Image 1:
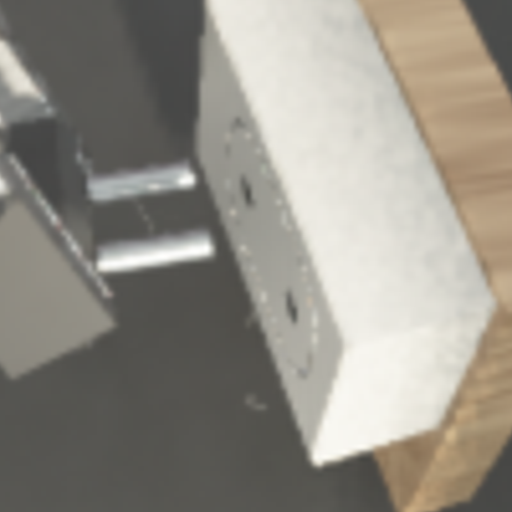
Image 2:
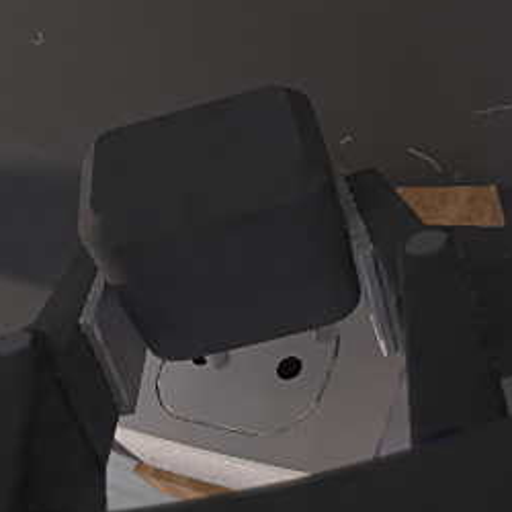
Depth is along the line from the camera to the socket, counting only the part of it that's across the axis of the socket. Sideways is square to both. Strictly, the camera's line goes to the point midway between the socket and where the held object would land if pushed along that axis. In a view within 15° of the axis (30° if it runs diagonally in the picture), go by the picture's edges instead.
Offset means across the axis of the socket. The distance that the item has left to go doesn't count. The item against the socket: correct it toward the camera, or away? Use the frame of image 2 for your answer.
away
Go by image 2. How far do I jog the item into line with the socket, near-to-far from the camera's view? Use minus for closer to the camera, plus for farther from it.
+7 mm
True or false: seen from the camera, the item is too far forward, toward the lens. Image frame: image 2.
True
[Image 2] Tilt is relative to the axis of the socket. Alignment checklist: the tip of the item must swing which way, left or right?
right
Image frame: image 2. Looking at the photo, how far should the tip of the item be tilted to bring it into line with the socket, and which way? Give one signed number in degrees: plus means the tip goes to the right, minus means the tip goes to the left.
7°
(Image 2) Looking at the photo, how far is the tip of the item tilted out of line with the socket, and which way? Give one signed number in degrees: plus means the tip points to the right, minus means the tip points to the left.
-7°
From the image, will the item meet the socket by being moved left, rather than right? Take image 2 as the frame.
Yes
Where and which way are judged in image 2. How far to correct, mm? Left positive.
6 mm
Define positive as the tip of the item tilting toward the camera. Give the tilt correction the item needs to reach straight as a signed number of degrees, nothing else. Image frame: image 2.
5
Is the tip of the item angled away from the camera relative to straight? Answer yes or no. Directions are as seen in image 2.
yes
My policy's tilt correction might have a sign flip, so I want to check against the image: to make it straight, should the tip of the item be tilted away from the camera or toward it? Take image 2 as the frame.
The tip should be tilted toward the camera.
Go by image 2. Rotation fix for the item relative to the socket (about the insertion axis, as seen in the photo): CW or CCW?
CW
